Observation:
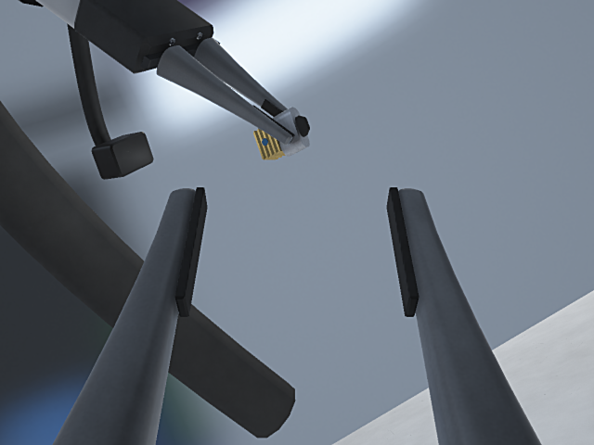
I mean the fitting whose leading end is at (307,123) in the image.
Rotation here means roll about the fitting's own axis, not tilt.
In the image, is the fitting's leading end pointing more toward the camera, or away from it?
toward

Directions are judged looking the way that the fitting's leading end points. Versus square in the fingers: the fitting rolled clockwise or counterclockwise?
counterclockwise
